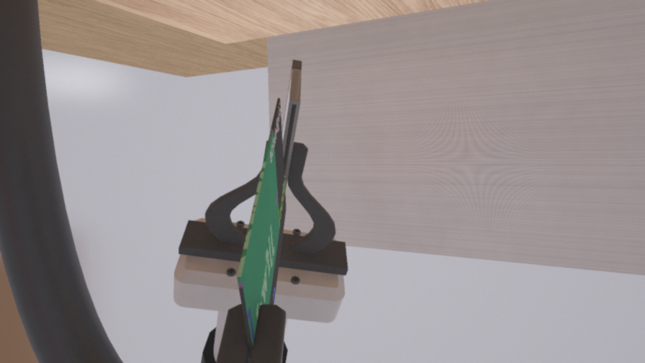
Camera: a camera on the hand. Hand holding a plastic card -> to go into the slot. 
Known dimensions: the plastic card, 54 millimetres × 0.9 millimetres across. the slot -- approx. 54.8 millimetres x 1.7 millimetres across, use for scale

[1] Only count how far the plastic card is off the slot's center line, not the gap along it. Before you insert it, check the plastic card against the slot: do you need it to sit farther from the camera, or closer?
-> Farther
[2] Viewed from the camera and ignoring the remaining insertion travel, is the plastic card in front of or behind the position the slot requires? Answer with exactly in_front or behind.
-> in_front
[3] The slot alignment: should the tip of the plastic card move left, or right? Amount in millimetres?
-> right, 1.3 mm
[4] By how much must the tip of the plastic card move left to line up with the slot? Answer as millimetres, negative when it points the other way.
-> -1.3
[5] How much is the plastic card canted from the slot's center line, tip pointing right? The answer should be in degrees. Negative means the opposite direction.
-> 2
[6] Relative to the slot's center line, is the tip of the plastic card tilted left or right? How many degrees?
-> right, 2 degrees
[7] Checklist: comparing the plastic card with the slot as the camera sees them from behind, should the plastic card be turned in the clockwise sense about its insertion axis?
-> Yes
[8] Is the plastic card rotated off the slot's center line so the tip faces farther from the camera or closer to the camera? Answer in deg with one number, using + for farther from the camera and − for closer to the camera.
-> -1
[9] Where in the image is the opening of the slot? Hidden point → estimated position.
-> (285, 159)
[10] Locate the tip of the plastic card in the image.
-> (282, 158)
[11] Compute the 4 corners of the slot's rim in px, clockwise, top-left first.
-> (292, 105), (296, 106), (279, 205), (276, 205)
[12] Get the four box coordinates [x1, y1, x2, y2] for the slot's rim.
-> [276, 105, 296, 205]
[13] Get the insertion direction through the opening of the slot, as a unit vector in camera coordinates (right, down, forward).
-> [-0.03, -0.59, 0.81]
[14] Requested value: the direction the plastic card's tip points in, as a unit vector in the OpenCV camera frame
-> [0.01, -0.60, 0.80]
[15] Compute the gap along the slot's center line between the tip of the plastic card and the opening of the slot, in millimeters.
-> 11.8 mm
